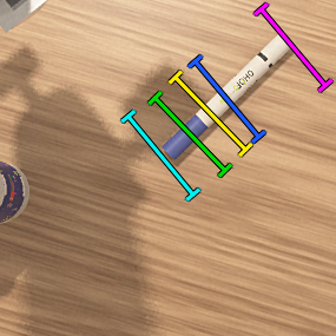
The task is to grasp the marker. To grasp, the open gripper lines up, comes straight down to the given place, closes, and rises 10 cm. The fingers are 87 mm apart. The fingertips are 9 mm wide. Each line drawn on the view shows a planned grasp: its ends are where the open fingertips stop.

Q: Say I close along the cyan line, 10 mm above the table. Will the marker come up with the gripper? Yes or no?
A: No
